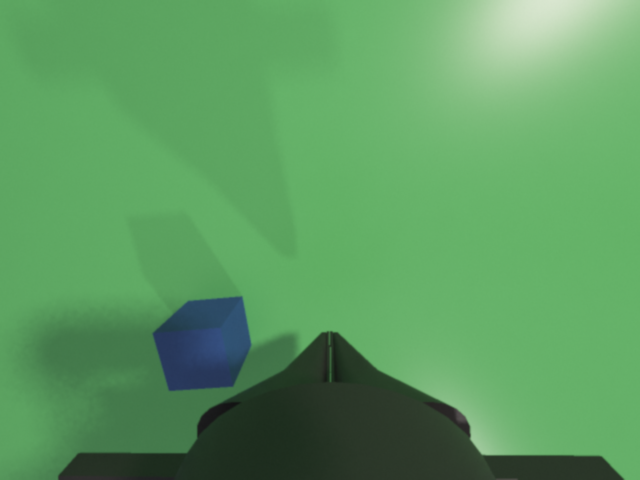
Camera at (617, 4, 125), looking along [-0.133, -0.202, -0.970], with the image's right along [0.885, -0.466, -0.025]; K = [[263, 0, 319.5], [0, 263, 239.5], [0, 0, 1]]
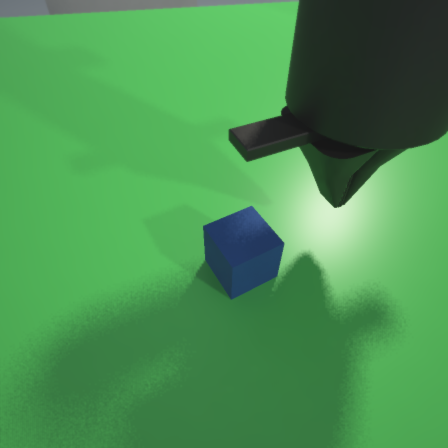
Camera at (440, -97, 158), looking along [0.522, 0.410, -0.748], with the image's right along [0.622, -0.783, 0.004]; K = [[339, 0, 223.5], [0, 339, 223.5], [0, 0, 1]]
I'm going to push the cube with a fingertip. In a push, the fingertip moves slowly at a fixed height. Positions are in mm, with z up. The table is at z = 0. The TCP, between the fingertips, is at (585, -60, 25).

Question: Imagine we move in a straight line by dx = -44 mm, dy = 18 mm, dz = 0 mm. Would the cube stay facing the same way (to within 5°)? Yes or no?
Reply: Yes

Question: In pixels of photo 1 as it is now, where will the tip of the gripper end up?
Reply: (223, 352)

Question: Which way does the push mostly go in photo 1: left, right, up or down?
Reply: left

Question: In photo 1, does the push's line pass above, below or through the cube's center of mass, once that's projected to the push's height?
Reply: Through it

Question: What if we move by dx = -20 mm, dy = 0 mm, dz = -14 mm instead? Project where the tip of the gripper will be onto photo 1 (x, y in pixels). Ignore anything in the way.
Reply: (293, 343)

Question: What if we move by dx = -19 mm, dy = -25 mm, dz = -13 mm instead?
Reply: (319, 382)

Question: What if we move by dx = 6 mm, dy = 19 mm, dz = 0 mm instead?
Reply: (322, 303)

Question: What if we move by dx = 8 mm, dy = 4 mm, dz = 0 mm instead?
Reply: (342, 331)

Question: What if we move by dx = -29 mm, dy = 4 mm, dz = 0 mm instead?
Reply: (268, 362)
